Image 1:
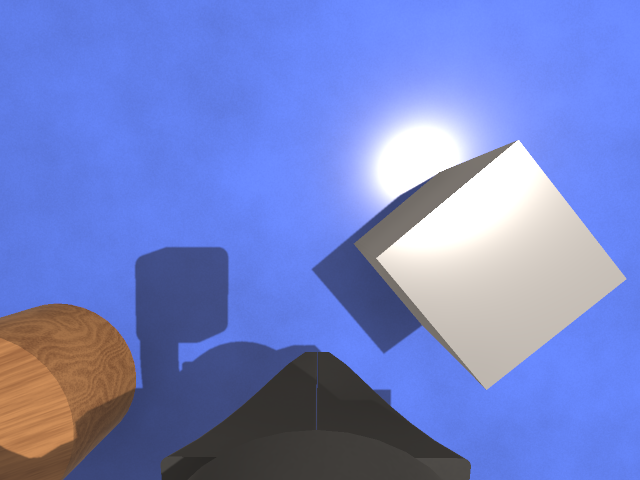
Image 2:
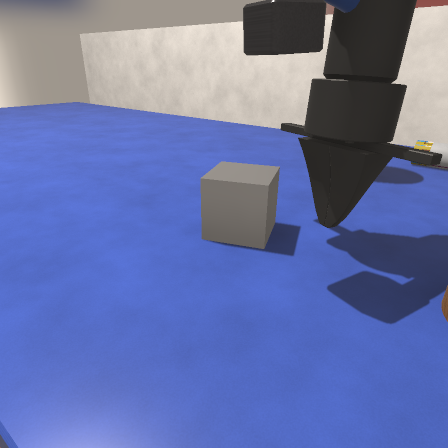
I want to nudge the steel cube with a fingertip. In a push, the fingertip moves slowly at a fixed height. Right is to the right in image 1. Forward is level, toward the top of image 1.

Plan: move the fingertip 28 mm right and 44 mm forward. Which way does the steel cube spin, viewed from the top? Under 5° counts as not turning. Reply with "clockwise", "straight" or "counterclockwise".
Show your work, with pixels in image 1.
The push goes from (317, 359) to (385, 255).
In image 1, it goes mostly up.
The center of mass is at (457, 257). Projected to the push's height, it's at (444, 253).
The push's line passes left of the center of mass.
Pushing up, left of the center of mass, turns it clockwise.
Answer: clockwise
